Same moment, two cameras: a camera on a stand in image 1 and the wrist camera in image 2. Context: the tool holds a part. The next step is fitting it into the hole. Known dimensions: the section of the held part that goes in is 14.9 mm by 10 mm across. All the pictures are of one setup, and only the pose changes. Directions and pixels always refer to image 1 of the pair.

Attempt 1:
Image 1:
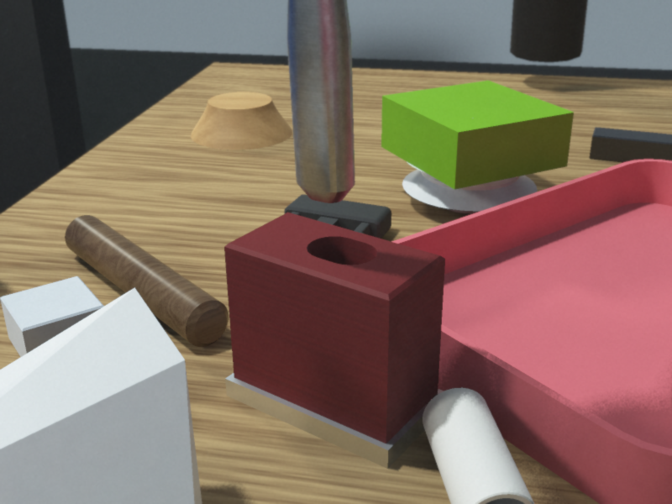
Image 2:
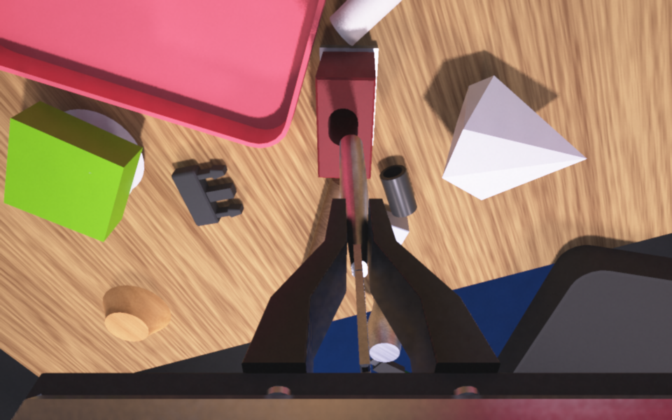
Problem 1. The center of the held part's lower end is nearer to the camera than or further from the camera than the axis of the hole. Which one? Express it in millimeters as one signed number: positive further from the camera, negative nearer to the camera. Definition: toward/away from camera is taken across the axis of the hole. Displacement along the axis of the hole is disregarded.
-3
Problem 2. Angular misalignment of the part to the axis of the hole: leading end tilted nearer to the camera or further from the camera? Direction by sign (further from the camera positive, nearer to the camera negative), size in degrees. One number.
+3
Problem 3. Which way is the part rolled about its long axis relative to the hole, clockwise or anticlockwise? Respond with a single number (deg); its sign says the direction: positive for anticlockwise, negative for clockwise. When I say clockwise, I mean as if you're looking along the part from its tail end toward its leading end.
+6
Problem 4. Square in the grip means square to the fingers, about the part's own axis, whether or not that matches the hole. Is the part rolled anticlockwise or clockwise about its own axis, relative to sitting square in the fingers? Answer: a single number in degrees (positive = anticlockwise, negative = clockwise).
+6
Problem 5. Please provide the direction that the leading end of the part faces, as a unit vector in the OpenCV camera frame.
[0.03, 0.87, 0.49]

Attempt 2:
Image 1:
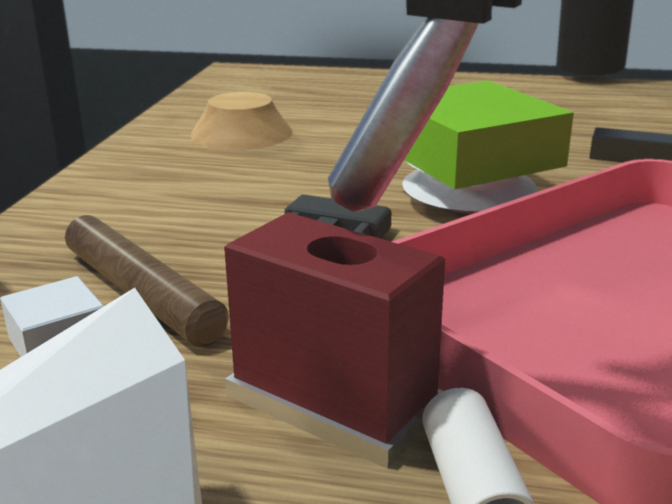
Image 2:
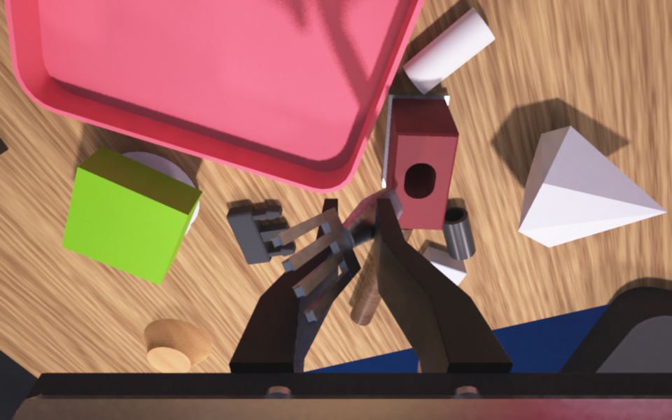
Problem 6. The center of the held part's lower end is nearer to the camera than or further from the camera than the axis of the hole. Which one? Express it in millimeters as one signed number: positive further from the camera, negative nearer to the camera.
+15
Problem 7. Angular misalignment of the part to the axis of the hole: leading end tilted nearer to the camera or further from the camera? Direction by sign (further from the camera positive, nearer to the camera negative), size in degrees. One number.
+4
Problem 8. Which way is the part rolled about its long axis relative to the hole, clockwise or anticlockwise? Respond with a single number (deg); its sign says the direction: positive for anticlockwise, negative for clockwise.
+29
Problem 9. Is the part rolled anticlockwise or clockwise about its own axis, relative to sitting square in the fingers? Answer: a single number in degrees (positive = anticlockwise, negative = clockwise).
+25
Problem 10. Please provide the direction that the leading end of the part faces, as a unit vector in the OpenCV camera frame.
[-0.47, 0.76, 0.45]
